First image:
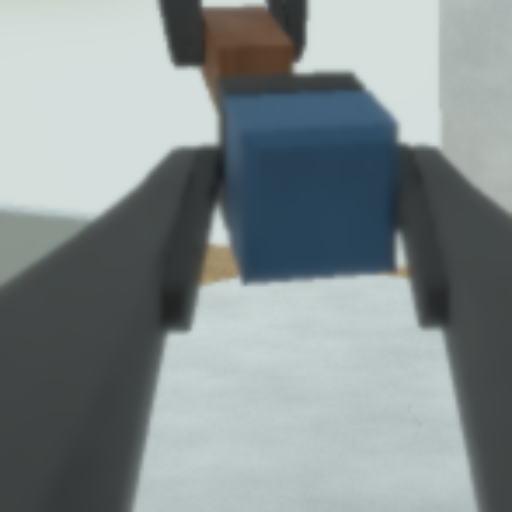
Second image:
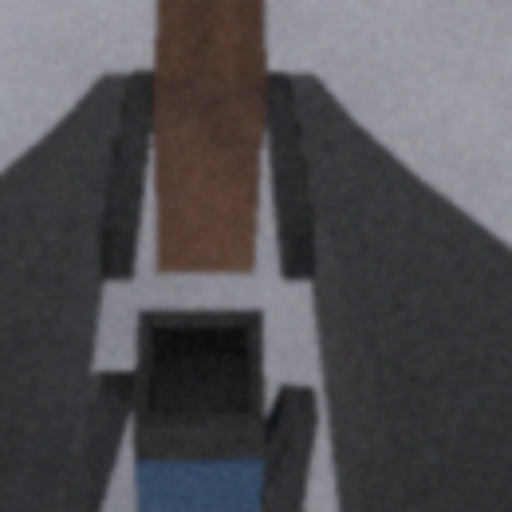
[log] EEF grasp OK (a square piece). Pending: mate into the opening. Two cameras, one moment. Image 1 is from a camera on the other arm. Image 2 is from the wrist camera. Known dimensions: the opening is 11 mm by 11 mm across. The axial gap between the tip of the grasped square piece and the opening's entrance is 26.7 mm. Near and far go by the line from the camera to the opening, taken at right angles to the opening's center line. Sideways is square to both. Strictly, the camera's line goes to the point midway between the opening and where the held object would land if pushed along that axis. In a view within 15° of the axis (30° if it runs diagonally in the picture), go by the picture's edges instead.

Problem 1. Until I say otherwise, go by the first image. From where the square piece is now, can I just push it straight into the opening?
Yes. It's lined up and straight, so slide it straight in.
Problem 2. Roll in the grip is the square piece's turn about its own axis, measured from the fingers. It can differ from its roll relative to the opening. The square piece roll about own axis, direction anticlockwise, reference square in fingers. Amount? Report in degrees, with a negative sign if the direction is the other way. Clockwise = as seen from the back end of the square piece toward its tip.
0
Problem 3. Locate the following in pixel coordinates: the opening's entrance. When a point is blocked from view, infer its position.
(284, 138)
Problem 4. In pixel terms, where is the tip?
(256, 82)
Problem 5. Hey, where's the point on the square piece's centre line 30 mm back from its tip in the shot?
(231, 38)
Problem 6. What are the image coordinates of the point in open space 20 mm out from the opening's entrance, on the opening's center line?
(260, 94)
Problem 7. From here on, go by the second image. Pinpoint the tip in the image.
(205, 232)
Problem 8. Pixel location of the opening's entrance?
(199, 365)
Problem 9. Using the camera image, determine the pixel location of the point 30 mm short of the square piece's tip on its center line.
(210, 36)
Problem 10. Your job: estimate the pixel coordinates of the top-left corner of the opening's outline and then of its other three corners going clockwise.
(154, 323), (246, 323), (247, 408), (151, 409)
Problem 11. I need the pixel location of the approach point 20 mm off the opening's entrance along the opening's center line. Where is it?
(200, 268)
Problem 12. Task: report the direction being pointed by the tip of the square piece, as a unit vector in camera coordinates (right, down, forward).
[-0.05, 0.73, 0.68]
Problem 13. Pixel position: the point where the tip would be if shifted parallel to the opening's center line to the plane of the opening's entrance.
(203, 365)
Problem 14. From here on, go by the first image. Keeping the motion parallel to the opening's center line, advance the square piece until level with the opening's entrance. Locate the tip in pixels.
(288, 138)
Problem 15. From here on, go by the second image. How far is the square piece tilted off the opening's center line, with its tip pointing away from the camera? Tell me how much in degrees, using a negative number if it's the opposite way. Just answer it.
0
